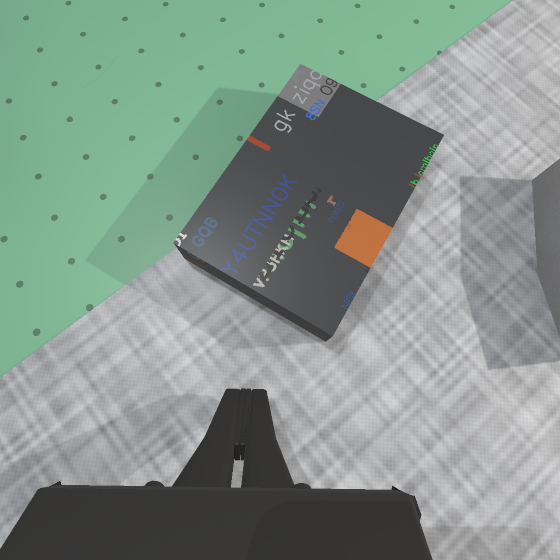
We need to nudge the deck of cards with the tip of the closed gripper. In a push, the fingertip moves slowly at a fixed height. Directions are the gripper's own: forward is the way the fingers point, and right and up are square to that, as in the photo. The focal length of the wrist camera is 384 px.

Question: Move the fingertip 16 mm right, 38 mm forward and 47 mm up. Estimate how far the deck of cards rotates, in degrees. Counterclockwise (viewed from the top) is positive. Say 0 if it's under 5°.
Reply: 0
